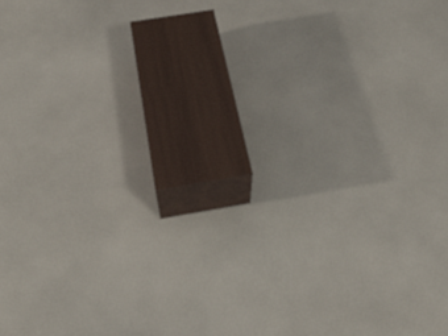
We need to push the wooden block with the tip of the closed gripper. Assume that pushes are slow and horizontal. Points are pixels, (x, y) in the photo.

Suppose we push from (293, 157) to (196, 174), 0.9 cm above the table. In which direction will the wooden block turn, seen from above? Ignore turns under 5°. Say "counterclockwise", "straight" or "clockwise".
clockwise
